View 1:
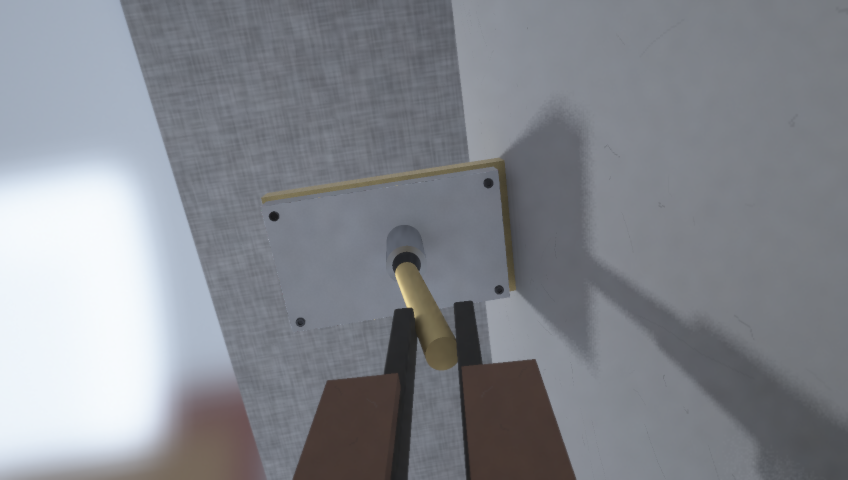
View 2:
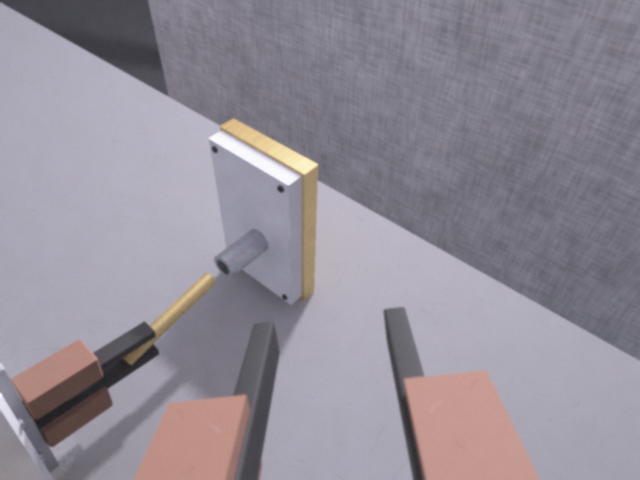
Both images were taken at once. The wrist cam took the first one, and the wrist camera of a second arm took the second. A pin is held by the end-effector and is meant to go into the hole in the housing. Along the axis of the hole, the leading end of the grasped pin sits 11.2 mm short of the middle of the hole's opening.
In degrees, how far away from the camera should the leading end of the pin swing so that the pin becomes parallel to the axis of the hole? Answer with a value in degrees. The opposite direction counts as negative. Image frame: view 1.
-3
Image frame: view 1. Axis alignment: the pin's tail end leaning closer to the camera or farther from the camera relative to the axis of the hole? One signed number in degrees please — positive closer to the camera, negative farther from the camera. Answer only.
3
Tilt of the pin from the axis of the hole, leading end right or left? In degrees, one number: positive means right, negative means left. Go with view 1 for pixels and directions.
-6
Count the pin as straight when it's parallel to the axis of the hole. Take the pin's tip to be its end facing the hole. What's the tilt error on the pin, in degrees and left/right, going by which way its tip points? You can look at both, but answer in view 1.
6° left
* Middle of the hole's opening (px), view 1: (406, 265)
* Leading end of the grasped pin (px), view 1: (406, 273)
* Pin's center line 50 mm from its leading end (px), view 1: (429, 323)
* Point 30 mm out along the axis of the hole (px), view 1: (409, 294)
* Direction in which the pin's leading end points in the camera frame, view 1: [-0.18, -0.22, 0.96]
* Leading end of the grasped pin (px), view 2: (210, 277)
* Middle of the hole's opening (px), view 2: (223, 267)
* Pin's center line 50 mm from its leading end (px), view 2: (150, 335)
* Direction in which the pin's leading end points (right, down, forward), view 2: [0.60, -0.64, 0.48]
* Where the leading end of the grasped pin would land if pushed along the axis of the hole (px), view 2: (223, 267)
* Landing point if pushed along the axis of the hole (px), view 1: (405, 263)
